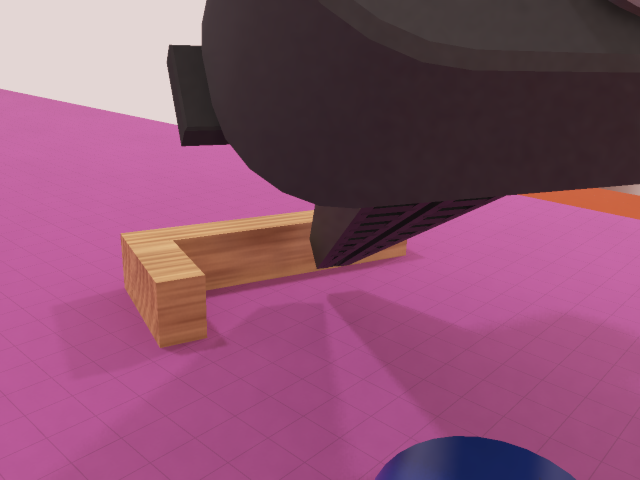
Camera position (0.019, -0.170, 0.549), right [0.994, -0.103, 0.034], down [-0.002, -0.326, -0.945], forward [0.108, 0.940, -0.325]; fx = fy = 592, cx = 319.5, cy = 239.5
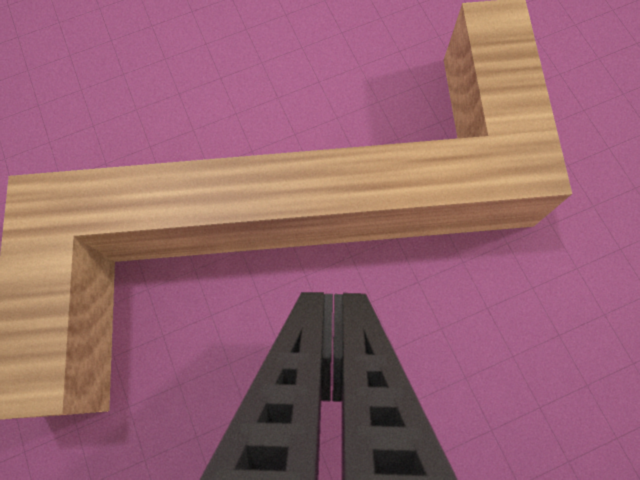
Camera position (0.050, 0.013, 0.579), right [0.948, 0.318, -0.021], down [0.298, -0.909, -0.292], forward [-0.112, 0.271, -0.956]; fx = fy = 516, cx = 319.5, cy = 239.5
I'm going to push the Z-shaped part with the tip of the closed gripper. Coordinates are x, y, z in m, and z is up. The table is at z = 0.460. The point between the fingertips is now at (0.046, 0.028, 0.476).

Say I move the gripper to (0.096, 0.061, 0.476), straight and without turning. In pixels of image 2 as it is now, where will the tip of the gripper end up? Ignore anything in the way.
(611, 243)

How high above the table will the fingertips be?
0.016 m

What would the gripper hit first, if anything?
Nothing
